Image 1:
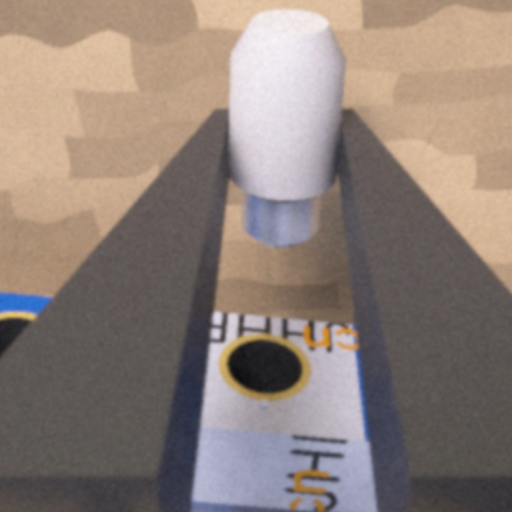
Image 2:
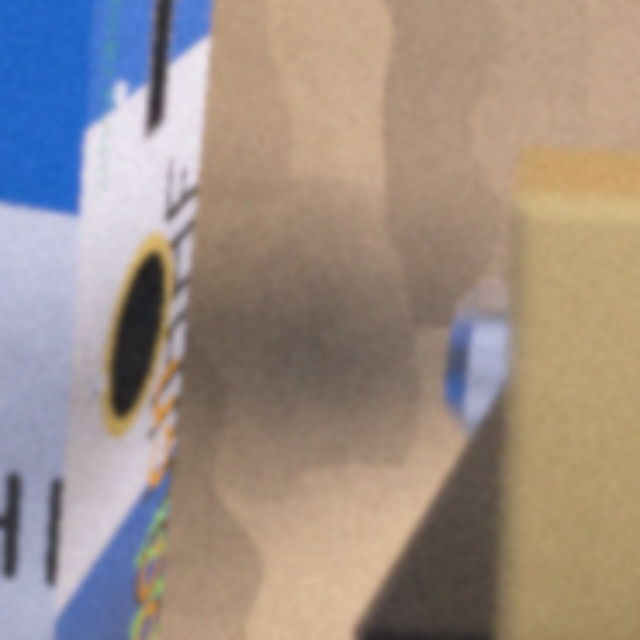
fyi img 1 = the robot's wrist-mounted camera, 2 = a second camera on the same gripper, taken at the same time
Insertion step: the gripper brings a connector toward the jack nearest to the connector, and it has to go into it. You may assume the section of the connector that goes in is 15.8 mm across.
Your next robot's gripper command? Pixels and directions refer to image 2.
Swing the connector's tail end 3° toward the bottom of the picture, pivoting on its tip. Shift the connector 2.8 mm toward the bottom of the picture and 5.6 mm nearer to the camera. Then slide it straight in.
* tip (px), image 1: (279, 232)
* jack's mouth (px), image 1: (264, 365)
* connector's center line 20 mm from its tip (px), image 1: (284, 144)
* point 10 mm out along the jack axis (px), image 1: (269, 326)
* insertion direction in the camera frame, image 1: [-0.11, 0.93, 0.34]
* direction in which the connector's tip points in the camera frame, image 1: [-0.04, 0.94, 0.35]
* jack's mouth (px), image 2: (138, 334)
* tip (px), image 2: (453, 356)
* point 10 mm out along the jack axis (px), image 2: (245, 352)
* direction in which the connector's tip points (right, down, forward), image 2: [-0.99, -0.11, 0.01]
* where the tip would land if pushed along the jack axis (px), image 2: (160, 307)
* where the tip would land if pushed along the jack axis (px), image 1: (265, 345)

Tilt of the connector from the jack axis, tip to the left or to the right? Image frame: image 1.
right

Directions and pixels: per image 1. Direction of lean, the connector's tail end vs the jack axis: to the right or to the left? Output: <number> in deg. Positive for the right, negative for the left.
-4
